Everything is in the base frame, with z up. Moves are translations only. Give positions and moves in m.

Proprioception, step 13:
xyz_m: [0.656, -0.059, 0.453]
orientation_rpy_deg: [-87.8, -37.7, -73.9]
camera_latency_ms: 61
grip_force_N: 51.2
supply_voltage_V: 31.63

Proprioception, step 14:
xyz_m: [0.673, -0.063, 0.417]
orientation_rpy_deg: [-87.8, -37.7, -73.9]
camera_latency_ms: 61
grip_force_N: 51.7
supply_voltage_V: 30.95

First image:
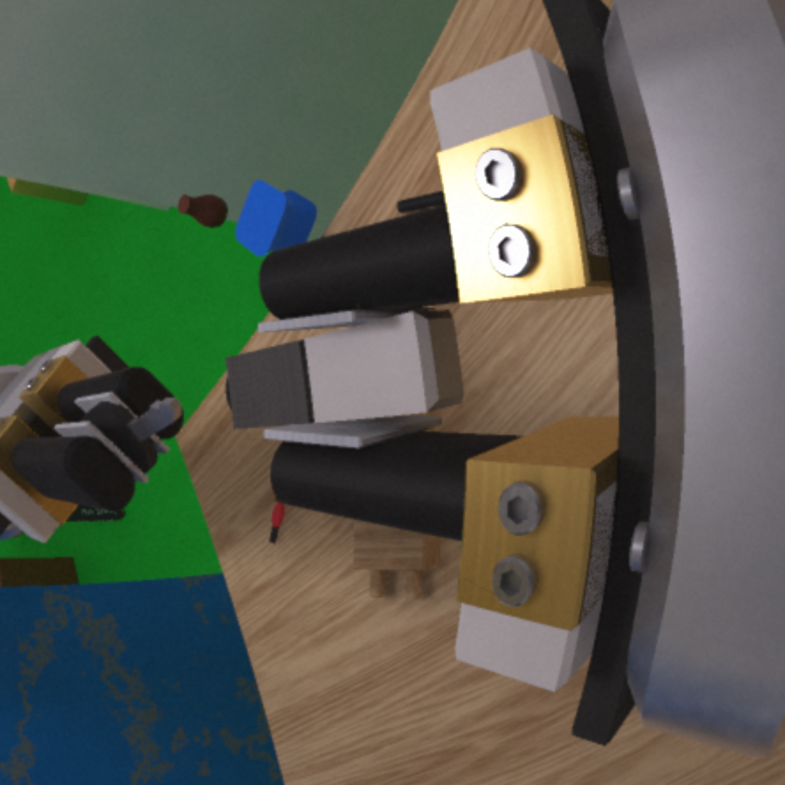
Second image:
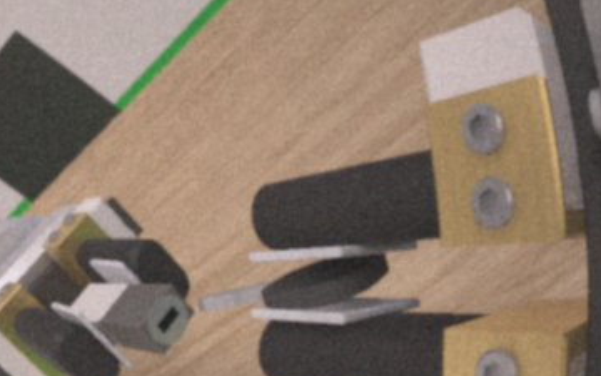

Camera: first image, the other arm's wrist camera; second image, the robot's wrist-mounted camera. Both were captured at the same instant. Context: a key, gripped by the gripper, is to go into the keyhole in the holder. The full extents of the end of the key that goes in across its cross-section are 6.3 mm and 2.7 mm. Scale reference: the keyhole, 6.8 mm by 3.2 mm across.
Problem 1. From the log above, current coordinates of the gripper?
[0.673, -0.063, 0.417]
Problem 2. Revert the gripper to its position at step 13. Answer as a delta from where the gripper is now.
[-0.017, 0.004, 0.036]
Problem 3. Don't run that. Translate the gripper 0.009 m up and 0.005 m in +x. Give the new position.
[0.678, -0.063, 0.426]
